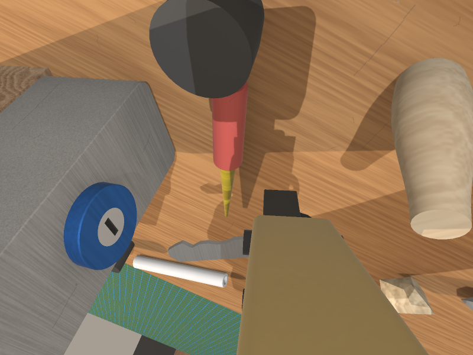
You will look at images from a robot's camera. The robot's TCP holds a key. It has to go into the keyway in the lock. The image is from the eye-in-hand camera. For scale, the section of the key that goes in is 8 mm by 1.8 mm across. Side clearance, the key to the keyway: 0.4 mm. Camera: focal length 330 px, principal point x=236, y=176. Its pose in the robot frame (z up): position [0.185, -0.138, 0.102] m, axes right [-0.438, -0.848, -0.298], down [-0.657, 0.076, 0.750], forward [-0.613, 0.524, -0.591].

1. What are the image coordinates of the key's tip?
x=169, y=251

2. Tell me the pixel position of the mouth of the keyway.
x=111, y=226

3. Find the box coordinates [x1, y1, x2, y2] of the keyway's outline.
[104, 217, 118, 236]

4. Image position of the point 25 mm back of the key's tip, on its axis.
x=239, y=246

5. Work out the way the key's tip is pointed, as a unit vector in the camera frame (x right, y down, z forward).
[-0.97, 0.11, 0.21]

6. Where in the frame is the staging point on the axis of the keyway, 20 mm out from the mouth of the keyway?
x=159, y=237

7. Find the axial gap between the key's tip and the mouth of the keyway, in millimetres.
22.9 mm

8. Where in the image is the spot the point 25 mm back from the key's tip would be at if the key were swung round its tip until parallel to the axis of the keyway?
x=237, y=267

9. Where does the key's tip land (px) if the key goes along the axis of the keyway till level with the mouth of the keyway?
x=114, y=239

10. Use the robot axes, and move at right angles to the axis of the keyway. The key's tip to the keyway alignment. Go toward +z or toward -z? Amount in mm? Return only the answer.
-z, 2.1 mm

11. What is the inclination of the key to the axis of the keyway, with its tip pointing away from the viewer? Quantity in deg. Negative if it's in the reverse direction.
-2

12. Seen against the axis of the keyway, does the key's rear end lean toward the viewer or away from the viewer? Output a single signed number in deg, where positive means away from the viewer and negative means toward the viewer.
2

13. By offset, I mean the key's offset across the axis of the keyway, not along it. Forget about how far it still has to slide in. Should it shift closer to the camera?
Yes

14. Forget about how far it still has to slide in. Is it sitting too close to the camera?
No

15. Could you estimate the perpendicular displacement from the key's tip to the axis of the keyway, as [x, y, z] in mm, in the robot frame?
[4.9, -1.6, -2.1]

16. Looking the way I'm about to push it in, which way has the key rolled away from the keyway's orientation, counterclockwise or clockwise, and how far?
Clockwise, 22°.

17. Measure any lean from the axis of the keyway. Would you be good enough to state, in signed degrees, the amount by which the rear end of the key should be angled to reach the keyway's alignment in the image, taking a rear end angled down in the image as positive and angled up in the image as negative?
+15°

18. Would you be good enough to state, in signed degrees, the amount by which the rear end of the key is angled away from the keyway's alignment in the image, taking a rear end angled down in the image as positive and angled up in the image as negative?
-15°

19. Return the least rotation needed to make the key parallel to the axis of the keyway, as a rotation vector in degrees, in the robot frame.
[-14, 5, -5]

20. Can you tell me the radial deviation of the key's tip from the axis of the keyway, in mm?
5.6 mm
